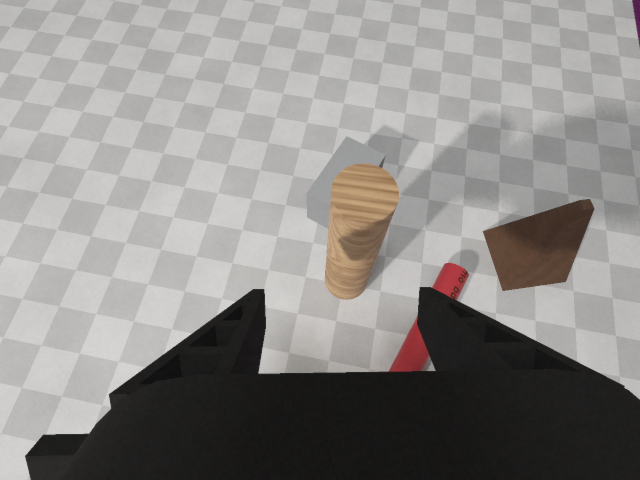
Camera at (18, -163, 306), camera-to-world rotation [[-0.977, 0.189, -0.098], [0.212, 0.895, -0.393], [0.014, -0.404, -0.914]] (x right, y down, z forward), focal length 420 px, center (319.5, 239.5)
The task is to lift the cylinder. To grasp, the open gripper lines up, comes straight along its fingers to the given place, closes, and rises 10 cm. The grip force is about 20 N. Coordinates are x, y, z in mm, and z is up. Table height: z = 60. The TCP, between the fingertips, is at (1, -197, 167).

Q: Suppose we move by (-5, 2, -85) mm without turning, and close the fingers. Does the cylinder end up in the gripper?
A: No
